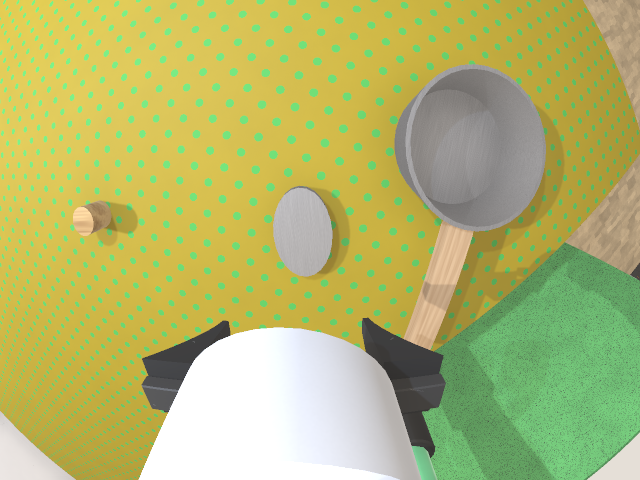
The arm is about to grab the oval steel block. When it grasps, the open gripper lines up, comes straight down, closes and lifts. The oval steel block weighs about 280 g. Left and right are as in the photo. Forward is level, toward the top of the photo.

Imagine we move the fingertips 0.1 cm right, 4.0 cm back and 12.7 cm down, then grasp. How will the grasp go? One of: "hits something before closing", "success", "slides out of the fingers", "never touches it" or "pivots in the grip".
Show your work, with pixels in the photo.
Open fingertips: (270, 286) and (339, 284)
Their height above the table: 0.6 cm
Way in: clear.
Between the pads: nothing. They close 0.8 cm to the side of it.
Answer: never touches it

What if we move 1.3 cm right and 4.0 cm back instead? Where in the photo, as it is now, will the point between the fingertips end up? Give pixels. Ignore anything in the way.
(322, 389)

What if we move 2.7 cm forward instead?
(292, 272)
